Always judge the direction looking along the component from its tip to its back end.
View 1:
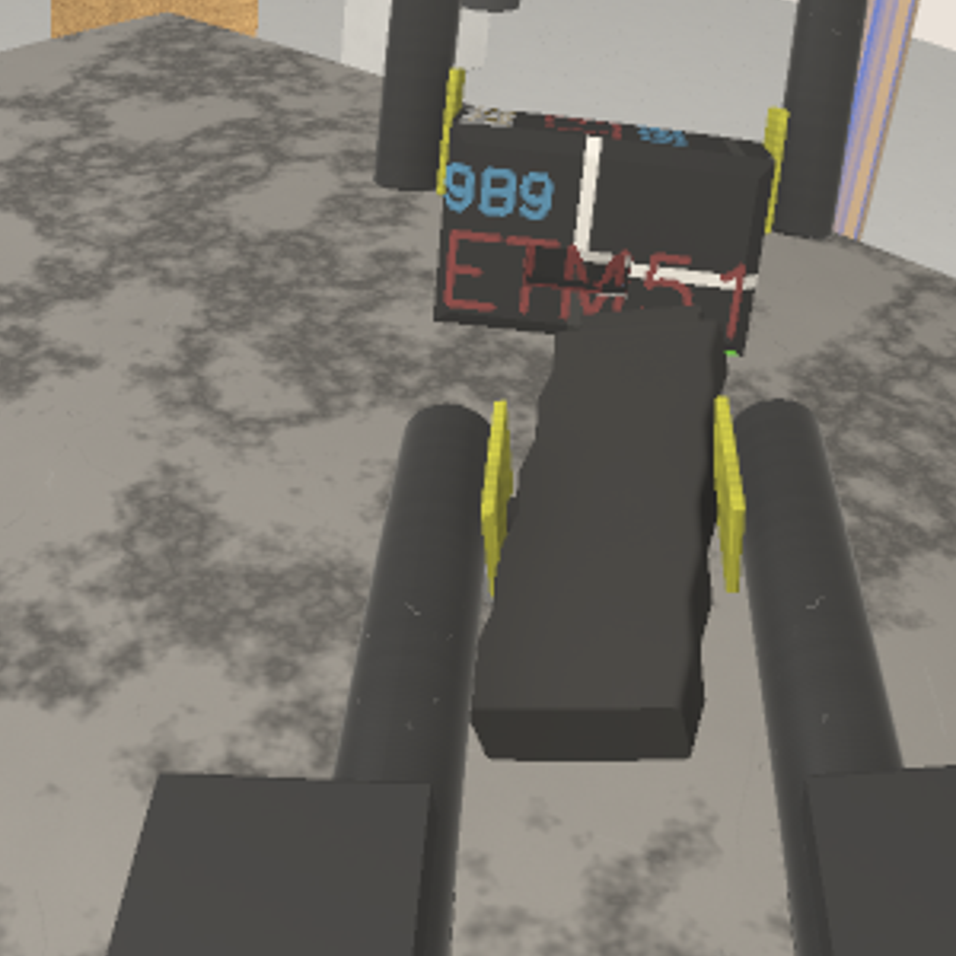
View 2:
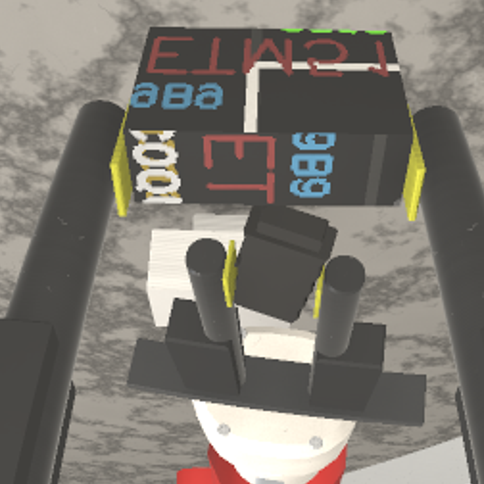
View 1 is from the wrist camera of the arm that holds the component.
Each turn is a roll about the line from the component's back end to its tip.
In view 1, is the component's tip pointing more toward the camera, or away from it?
Away
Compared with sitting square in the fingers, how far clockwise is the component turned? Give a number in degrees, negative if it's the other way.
10
